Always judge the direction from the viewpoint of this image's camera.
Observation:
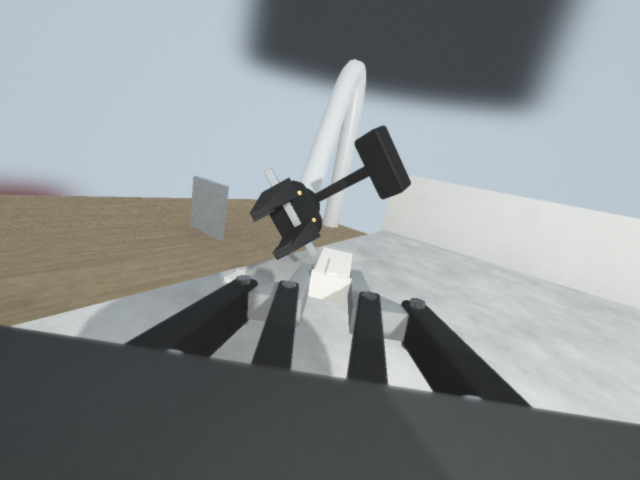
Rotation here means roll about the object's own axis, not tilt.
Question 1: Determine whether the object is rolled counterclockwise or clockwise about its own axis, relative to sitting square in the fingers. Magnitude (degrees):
Clockwise, 5°
